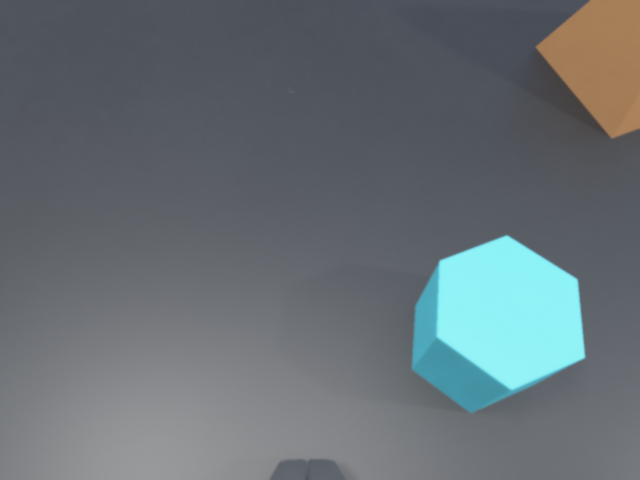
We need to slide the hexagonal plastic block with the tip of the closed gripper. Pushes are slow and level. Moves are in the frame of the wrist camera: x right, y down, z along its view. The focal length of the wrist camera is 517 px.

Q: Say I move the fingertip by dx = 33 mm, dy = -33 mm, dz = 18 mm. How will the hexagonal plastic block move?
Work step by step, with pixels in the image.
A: The push goes from (307, 465) to (422, 321).
In the image, it goes mostly up.
The center of mass is at (488, 328). Projected to the push's height, it's at (478, 337).
The push's line passes left of the center of mass.
Pushing up, left of the center of mass, turns it clockwise.
Answer: It slides, and turns clockwise by about 25° (seen from above).

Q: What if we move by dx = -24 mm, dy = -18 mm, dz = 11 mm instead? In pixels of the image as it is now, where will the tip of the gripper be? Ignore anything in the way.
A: (219, 382)

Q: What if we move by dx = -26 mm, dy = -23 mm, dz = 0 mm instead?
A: (203, 375)

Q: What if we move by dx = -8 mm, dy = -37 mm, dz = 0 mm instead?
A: (273, 317)
